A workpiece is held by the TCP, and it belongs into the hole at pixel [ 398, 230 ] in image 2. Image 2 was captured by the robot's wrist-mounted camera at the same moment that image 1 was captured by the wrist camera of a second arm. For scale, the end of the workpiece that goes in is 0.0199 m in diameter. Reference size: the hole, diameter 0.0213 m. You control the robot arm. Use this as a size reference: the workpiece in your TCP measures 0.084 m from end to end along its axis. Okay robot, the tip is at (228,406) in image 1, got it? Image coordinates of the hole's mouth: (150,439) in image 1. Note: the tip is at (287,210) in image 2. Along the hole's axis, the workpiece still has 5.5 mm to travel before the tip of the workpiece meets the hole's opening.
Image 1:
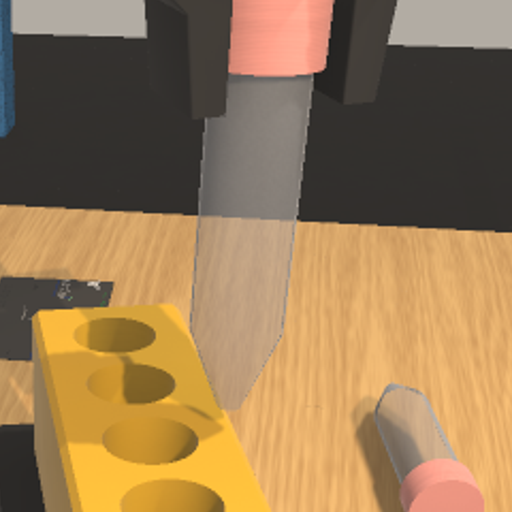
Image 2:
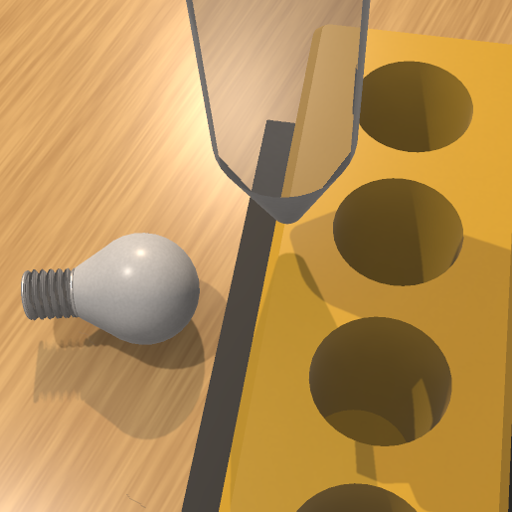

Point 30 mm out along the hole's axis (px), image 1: (155,313)
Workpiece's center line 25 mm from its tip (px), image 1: (239,297)
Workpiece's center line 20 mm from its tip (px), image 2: (283,125)
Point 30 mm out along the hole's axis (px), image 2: (431,91)
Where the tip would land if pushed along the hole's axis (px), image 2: (287,231)
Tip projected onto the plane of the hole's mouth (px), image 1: (226,428)
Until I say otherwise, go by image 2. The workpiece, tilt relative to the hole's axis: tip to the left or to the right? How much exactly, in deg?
1.9° right
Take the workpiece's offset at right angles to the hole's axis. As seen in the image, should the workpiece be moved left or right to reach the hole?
Right
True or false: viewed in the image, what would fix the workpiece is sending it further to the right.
True
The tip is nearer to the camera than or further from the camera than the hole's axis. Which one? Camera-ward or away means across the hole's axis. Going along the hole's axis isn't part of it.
Nearer
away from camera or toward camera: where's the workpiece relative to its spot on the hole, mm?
toward camera, 3 mm
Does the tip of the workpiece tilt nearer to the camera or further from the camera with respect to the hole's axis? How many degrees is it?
3.6° further
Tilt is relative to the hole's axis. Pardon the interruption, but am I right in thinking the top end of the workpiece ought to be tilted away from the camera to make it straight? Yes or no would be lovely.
Yes
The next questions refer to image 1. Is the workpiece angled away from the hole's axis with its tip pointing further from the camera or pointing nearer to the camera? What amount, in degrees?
4.0° nearer
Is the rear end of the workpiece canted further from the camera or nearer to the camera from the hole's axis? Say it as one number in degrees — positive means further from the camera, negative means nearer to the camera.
4.0
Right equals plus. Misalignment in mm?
17 mm
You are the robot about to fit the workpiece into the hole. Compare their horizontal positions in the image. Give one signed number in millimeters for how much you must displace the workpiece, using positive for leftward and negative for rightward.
+17 mm
